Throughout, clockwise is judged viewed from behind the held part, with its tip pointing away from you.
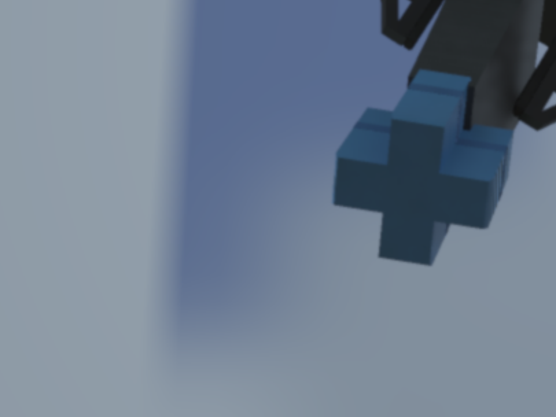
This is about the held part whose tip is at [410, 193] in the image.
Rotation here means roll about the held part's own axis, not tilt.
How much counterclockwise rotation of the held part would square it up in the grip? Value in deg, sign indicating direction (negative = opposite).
24.8
